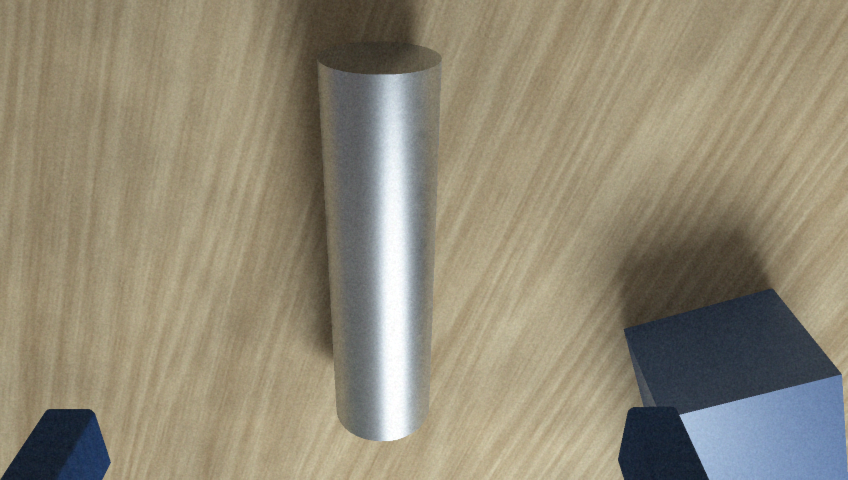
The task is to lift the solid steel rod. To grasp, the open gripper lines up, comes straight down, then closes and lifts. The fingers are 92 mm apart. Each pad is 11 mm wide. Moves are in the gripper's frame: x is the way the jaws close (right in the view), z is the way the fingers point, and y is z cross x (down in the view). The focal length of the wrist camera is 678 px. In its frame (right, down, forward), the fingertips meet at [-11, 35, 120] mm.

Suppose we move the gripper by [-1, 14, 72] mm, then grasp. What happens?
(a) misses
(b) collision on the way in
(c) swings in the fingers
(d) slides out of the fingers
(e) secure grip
d

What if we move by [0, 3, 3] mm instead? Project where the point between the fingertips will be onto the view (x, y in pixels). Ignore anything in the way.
[365, 435]

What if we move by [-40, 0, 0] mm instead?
[135, 436]
